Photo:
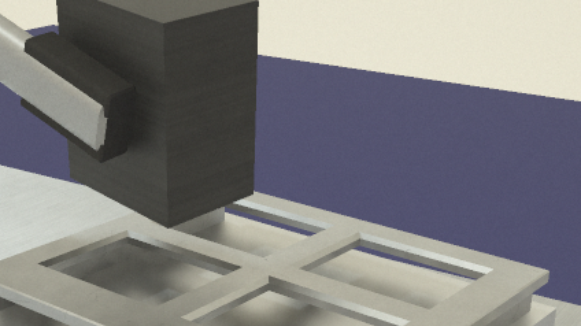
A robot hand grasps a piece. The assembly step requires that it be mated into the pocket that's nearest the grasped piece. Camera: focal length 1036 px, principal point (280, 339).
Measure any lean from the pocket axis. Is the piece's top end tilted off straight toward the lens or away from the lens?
Toward the lens, 7 degrees.
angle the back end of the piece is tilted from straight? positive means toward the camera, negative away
+7°
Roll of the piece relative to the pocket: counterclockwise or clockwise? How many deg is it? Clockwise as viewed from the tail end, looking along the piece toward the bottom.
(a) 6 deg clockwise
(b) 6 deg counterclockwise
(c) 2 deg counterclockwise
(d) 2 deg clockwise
a
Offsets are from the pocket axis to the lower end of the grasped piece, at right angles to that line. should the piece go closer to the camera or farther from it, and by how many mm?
closer to the camera, 5.4 mm
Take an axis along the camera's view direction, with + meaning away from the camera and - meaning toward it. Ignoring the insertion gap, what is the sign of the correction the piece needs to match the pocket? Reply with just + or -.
-
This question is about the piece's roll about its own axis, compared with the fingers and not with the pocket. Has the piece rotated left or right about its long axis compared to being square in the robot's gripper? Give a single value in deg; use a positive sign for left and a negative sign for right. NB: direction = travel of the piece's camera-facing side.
6
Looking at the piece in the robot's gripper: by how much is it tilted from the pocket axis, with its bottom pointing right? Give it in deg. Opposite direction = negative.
-1
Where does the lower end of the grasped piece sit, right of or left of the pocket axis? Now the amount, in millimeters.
5.8 mm right
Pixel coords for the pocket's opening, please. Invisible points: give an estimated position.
(139, 265)
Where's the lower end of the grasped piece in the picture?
(161, 186)
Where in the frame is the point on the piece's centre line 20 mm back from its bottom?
(159, 104)
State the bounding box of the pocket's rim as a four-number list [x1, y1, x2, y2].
[44, 232, 235, 304]
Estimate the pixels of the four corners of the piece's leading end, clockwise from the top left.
(70, 177), (155, 149), (253, 194), (168, 229)
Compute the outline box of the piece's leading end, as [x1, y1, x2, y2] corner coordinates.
[70, 149, 253, 229]
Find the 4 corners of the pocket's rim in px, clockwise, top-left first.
(44, 263), (127, 232), (235, 267), (154, 304)
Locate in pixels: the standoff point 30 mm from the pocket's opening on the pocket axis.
(133, 141)
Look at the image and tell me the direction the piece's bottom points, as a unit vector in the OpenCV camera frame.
[-0.04, 0.83, 0.55]
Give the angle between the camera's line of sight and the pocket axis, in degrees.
68
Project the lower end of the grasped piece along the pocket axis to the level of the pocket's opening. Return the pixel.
(164, 255)
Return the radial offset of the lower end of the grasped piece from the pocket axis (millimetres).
8.0
